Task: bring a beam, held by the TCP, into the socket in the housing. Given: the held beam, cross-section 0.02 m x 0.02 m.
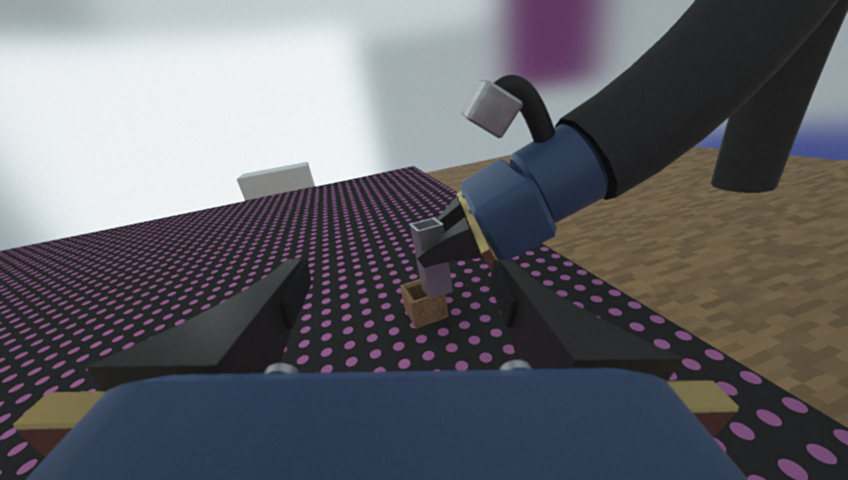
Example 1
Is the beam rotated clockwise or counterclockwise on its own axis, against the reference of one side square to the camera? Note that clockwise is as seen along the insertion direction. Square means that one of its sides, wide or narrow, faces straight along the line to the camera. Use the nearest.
Counterclockwise
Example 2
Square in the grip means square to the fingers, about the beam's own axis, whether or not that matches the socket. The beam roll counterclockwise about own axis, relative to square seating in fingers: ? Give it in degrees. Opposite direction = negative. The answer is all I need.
19
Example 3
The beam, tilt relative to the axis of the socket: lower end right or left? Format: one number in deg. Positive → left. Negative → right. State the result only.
-1
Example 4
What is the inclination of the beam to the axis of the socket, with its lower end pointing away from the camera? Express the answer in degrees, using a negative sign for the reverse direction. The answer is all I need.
-4
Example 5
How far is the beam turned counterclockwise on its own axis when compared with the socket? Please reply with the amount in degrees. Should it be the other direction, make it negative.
-1
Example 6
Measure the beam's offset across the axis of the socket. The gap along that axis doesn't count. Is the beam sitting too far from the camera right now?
No
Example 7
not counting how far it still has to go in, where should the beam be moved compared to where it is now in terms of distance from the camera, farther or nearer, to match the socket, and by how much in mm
farther, 7.1 mm
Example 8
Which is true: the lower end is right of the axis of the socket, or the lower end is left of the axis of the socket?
Right
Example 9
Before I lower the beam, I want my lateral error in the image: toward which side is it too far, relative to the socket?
The right.
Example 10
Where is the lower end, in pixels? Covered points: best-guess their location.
(437, 289)
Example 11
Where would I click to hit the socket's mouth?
(421, 288)
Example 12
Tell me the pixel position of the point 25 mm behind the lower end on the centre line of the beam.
(432, 261)
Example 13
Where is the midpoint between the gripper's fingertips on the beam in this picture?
(419, 251)
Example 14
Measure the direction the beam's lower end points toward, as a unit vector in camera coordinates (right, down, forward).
[0.17, 0.92, 0.36]
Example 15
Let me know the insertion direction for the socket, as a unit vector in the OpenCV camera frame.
[0.14, 0.89, 0.42]
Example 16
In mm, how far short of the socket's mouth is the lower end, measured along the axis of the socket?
1.5 mm
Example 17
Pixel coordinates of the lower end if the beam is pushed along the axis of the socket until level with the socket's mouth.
(437, 291)
